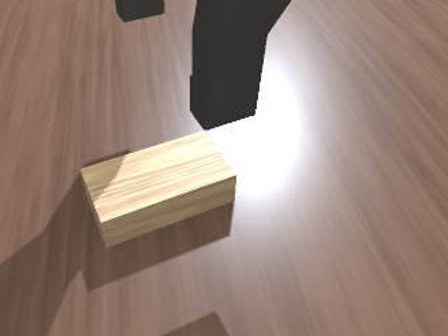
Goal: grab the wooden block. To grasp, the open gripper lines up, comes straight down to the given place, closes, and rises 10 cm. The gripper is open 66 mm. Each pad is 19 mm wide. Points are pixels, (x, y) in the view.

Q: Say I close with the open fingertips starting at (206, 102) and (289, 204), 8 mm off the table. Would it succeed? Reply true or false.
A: false
